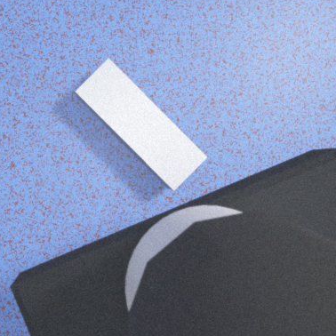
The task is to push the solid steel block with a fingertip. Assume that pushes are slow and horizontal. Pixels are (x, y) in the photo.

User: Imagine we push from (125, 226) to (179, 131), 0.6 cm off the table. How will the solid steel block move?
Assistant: It slides, and turns counterclockwise by about 50° (seen from above).
